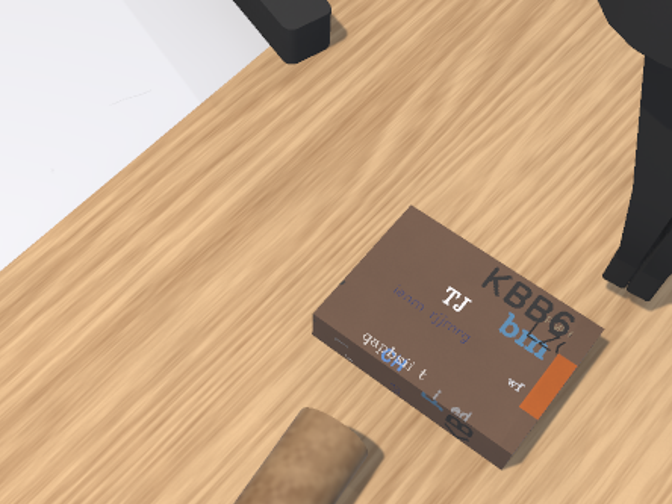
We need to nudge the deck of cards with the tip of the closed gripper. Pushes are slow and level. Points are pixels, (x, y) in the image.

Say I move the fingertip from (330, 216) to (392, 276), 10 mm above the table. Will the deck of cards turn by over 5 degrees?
No
